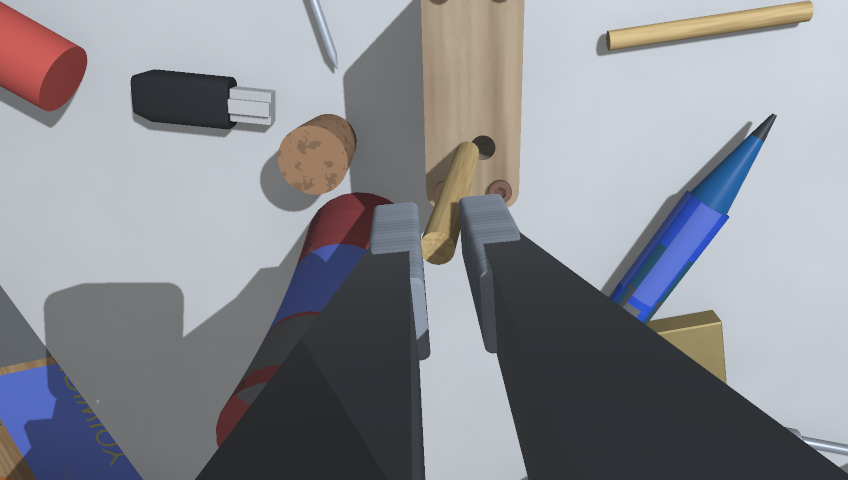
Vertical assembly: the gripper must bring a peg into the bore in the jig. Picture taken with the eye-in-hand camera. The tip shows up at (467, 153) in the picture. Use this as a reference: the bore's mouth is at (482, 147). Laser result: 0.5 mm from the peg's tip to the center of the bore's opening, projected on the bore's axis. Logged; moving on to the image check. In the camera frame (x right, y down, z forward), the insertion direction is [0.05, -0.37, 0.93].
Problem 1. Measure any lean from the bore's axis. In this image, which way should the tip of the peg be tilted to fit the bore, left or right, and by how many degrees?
Left, 5 degrees
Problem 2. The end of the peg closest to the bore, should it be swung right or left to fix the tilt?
It should be swung left.
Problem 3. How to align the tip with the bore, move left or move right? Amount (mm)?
right, 4 mm
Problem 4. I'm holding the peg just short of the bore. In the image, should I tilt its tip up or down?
Down
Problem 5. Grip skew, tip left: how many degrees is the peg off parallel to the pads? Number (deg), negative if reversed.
-11
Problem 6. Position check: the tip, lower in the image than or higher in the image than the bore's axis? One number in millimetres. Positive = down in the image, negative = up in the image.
1
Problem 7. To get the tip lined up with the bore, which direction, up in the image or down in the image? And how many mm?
up, 1 mm
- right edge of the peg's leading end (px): (479, 153)
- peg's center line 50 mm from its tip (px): (446, 217)
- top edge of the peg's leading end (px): (467, 141)
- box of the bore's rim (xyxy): [470, 135, 495, 160]
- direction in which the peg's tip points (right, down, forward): [0.15, -0.39, 0.91]
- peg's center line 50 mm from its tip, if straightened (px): (469, 211)
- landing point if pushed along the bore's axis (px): (467, 152)
